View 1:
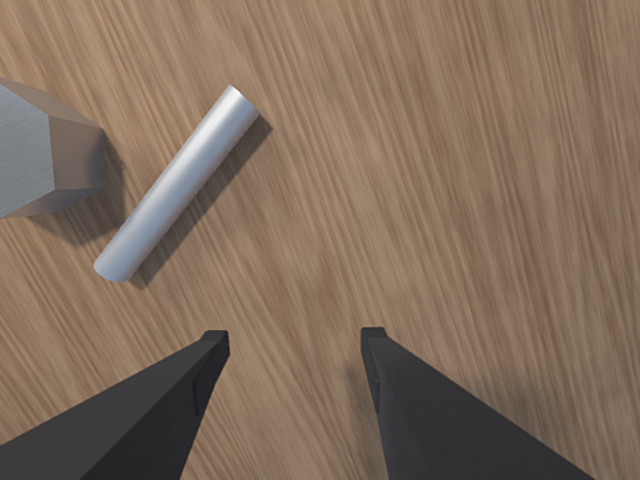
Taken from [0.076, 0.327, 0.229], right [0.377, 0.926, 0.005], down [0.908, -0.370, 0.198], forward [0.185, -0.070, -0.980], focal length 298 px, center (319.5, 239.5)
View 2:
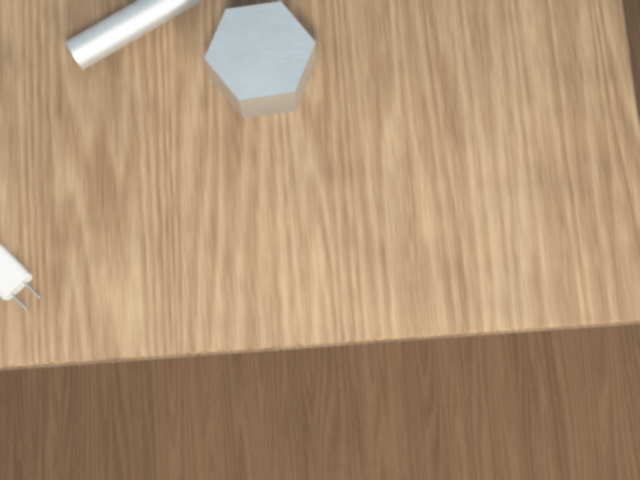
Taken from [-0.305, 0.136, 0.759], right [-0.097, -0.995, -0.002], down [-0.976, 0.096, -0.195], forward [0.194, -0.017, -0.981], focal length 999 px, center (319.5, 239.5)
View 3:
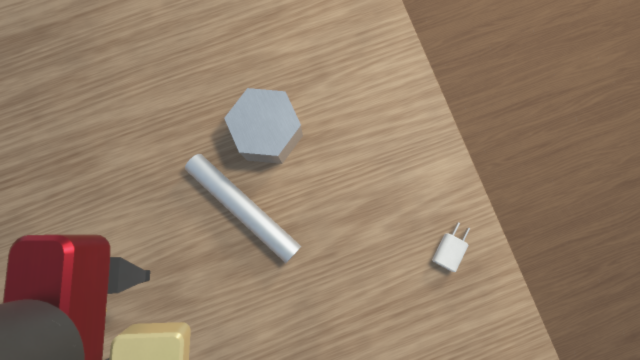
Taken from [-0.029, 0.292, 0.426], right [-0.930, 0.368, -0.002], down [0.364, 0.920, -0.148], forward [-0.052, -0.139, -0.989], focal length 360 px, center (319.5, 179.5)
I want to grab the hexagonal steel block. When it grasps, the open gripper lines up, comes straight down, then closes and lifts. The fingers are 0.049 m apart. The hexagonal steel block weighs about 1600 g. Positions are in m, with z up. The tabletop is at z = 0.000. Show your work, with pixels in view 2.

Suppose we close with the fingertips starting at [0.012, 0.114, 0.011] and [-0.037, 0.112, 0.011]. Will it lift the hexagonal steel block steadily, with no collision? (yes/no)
Open fingertips: [310, 30] and [319, 88]
Their height above the table: 0.011 m
Way in: clear.
The fingers overlap it by 0.033 m from their tips.
They meet a corner or a slope.
That's too steep for friction to hold.
Answer: no
